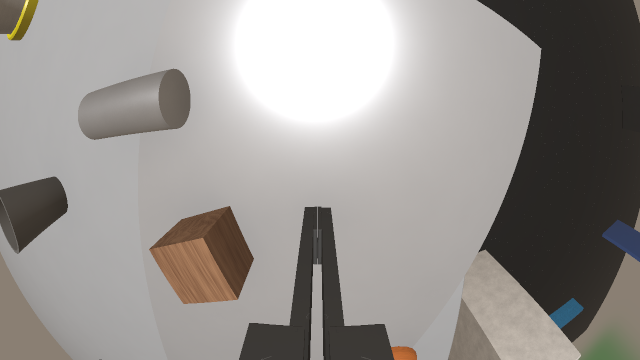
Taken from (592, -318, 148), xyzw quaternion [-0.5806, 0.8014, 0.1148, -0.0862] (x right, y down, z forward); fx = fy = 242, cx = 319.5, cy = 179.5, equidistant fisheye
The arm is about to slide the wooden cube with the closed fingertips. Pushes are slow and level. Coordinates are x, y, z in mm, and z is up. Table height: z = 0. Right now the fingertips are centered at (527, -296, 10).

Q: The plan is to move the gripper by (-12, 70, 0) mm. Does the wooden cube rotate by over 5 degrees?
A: Yes.

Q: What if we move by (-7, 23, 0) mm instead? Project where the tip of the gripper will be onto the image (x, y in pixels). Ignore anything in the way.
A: (287, 240)
